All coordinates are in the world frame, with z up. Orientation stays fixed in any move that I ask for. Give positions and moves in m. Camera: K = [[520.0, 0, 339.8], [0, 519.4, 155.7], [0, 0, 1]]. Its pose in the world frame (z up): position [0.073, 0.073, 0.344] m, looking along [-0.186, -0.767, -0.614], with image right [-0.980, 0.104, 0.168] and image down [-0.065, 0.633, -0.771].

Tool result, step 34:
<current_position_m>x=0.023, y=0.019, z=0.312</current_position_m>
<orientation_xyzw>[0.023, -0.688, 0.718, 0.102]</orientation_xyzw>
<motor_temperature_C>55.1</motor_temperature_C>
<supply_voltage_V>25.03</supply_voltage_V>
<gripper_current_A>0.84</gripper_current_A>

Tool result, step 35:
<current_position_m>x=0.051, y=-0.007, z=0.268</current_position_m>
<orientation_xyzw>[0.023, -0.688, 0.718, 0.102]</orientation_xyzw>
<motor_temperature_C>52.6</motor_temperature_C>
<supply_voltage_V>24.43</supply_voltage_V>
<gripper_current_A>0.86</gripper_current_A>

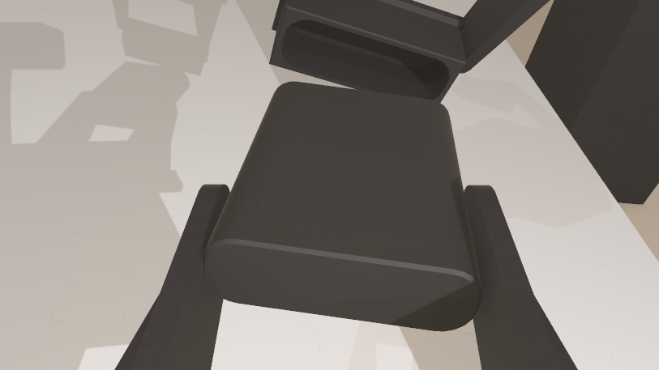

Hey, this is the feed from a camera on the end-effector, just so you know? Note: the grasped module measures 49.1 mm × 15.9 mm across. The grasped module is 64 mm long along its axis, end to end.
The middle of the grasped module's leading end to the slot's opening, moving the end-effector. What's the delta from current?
x=-0.002, y=-0.015, z=0.008
